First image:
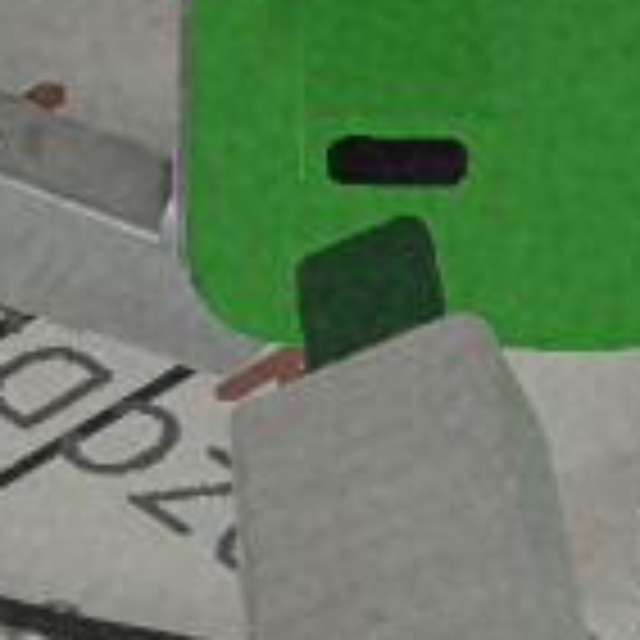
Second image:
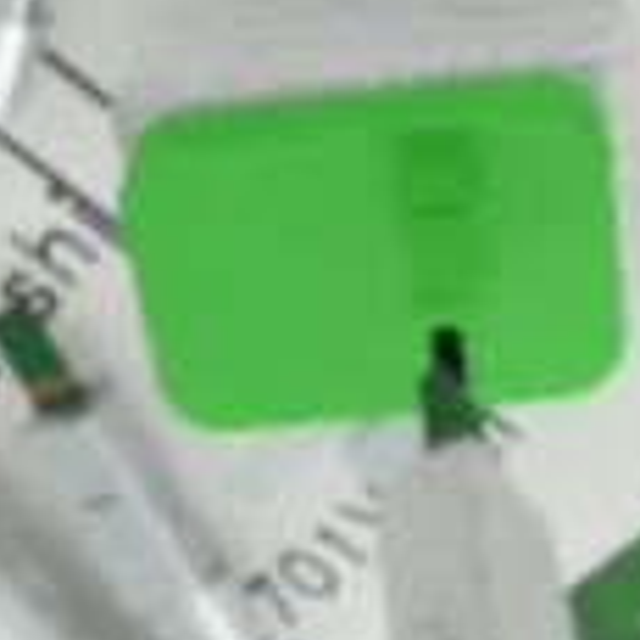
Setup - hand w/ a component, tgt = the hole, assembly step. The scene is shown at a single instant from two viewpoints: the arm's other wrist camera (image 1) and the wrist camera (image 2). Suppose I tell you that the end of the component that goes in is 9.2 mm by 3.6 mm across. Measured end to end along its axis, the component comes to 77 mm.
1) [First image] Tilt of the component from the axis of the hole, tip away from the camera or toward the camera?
away
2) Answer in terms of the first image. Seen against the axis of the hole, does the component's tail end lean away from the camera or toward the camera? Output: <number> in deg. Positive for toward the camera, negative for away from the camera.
+3.4
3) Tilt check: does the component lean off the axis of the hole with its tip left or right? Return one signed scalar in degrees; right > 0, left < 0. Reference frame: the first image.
-1.9
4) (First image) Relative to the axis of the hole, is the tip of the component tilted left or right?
left
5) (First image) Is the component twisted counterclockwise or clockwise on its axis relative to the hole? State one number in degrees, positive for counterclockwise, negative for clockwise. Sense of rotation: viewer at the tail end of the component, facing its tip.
+27.5
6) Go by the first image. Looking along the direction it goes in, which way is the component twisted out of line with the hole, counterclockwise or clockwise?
It's twisted 27.5° counterclockwise out of line.
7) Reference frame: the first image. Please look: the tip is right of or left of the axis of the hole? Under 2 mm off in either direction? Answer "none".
left
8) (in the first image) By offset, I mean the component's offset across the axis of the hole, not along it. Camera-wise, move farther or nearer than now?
Farther
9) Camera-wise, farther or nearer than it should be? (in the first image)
Nearer
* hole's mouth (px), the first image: [397, 161]
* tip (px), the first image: [363, 255]
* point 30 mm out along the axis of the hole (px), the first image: [425, 445]
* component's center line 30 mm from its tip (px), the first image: [403, 537]
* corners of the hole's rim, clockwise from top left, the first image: [327, 135], [470, 138], [466, 187], [324, 185]
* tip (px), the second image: [449, 396]
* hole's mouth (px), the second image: [448, 360]
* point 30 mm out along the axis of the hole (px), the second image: [453, 530]
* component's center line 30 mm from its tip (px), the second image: [475, 584]
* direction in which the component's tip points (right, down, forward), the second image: [-0.11, -0.70, 0.71]
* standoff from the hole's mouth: 11.0 mm
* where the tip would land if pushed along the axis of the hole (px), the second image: [448, 339]
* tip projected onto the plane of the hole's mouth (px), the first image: [355, 157]
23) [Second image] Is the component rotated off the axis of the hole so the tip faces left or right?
left
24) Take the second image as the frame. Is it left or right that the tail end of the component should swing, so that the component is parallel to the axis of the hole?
left
